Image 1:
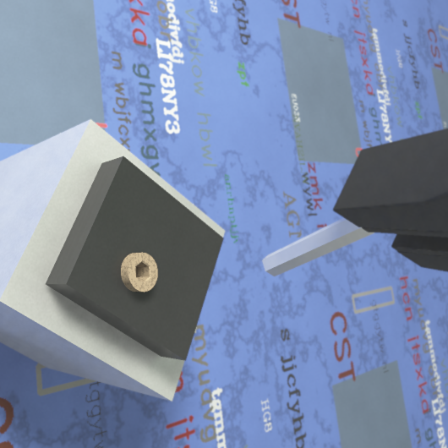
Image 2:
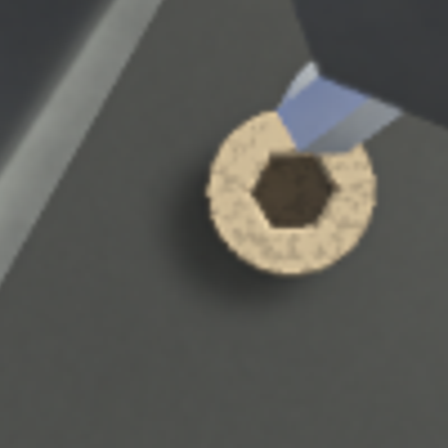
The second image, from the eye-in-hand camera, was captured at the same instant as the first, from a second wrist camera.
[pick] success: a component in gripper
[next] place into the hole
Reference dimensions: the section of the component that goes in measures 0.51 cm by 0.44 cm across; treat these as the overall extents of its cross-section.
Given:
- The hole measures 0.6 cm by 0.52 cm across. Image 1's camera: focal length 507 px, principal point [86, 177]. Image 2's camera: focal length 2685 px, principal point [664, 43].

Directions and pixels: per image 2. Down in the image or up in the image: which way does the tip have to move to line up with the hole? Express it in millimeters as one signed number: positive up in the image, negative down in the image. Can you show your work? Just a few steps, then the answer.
Tip at [319, 115], hole at [292, 190]
Gap along the axis ≈ 44.5 mm
Pushed straight in, it lands at [298, 185]
Its miss has a component of 5.5 px up in the image
Scale that way ≈ 14.21 px/mm
Offset = 5.5 / 14.21 = 0.4 mm
Answer: -0.4
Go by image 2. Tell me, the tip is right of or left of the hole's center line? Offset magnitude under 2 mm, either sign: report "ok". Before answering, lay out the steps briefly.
Tip at [319, 115], hole at [292, 190]
Gap along the axis ≈ 44.5 mm
Pushed straight in, it lands at [298, 185]
Its miss has a component of 6.0 px right
Scale that way ≈ 14.36 px/mm
Offset = 6.0 / 14.36 = 0.4 mm
Answer: ok
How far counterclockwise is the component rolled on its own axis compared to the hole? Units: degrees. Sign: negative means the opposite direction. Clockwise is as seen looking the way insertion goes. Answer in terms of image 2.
-3
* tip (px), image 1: [270, 266]
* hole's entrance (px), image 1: [143, 272]
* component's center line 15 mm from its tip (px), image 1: [321, 242]
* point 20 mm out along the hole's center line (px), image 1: [192, 270]
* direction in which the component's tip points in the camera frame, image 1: [-0.41, 0.46, 0.79]
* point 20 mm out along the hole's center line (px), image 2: [299, 164]
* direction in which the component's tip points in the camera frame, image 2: [-0.43, 0.27, 0.86]
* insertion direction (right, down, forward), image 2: [-0.16, 0.14, 0.98]
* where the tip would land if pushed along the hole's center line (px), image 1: [142, 270]
